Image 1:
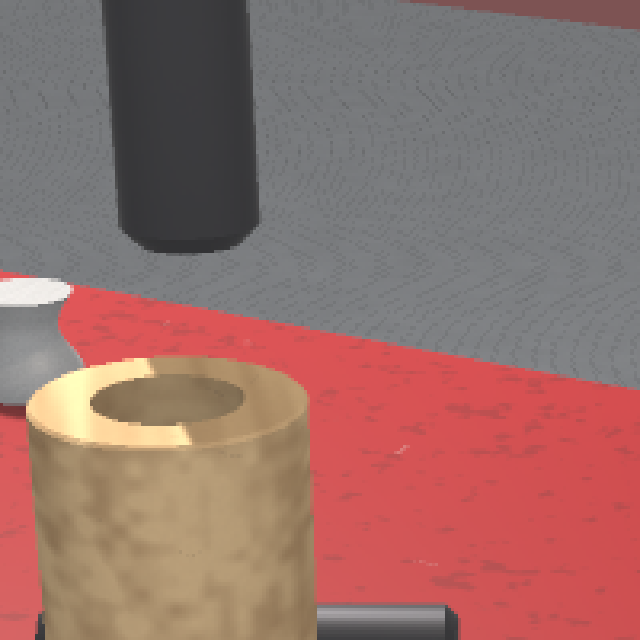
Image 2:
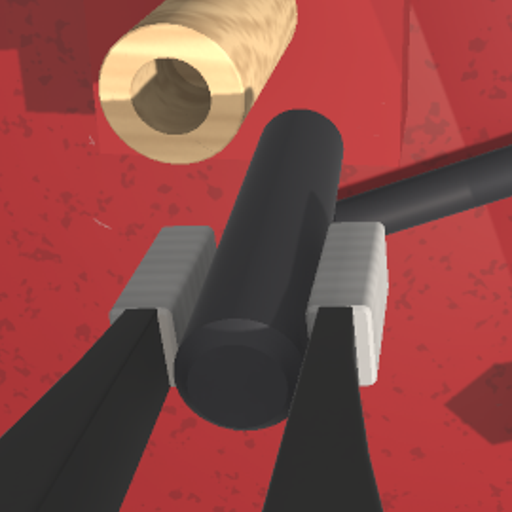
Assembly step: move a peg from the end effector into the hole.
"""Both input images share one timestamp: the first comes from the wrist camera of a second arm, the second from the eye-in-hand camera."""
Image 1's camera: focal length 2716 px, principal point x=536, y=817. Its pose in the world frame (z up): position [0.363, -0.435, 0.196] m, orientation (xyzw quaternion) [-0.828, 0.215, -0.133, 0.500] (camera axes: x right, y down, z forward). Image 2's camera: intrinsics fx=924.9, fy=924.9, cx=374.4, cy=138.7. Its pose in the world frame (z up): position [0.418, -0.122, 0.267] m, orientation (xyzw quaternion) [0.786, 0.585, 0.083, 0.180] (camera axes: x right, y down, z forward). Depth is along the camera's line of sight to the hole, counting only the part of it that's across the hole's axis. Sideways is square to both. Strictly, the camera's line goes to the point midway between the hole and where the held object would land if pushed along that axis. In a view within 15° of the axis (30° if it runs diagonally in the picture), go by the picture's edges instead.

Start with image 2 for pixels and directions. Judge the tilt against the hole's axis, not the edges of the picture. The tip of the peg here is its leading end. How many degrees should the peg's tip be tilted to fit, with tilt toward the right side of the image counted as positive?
2°

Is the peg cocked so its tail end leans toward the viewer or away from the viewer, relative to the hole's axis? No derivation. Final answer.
Toward

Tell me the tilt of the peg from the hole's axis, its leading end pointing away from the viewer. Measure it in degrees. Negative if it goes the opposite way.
2
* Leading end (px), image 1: x=191, y=242
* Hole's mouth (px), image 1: x=167, y=399
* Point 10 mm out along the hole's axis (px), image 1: x=161, y=302
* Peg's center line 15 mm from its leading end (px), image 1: x=181, y=100
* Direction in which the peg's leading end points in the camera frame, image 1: [0.01, 0.91, 0.42]
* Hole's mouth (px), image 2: x=170, y=96
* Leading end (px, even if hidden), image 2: x=302, y=144
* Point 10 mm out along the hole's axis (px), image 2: x=154, y=115
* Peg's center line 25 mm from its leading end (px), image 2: x=286, y=205
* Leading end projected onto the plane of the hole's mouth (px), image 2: x=309, y=126
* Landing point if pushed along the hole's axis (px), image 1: x=195, y=318

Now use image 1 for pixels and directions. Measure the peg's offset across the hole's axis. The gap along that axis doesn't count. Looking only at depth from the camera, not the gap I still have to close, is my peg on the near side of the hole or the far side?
It's on the far side.

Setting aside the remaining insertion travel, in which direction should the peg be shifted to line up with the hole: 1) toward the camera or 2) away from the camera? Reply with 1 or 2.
1
